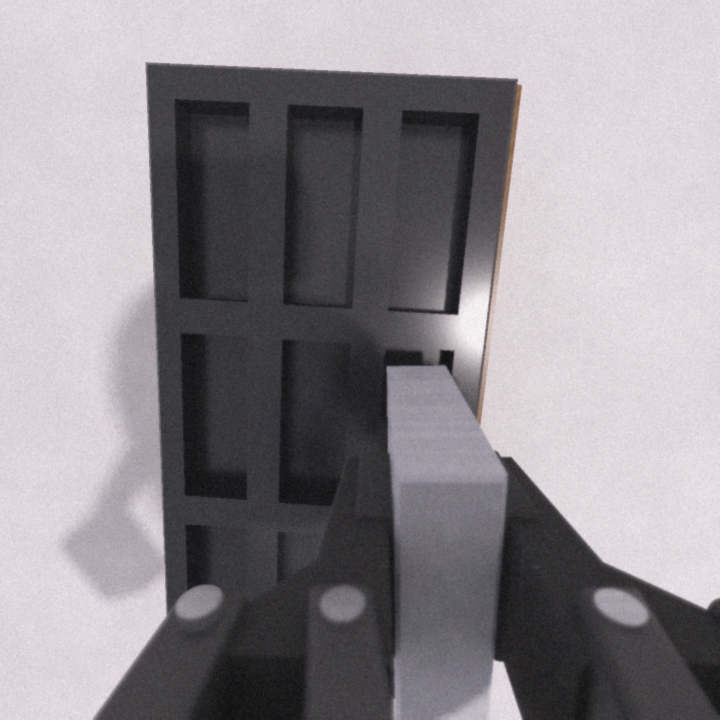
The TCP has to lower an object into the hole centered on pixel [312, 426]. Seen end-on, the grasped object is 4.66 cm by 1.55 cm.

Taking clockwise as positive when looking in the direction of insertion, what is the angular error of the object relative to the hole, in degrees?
-4.8°

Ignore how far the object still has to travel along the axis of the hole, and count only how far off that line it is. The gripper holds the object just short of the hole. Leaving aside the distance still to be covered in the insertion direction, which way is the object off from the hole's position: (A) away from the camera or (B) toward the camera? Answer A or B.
A

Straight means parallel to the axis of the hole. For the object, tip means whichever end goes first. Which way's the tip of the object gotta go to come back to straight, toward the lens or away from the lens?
Away

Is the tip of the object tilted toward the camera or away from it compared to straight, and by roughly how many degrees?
Toward the camera, 4.4°

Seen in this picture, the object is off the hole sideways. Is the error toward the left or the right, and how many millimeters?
Toward the right, 30 mm
